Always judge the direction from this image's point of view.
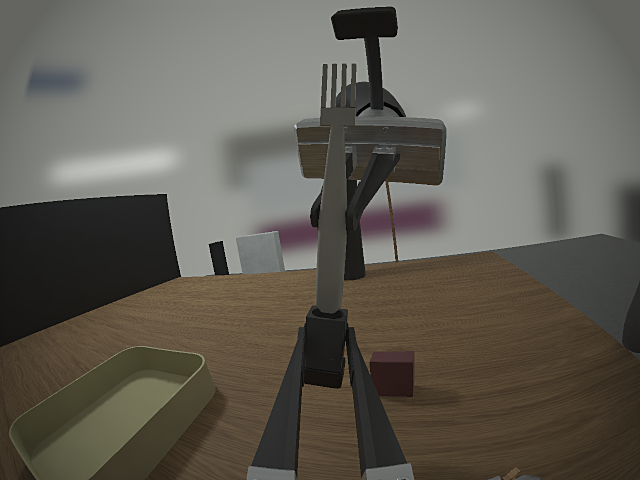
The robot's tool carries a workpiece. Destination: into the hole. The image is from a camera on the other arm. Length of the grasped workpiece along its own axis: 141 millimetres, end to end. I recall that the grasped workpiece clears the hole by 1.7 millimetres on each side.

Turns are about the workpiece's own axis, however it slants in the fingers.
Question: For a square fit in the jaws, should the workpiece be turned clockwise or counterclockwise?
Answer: Clockwise
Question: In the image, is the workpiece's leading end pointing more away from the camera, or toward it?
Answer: Away
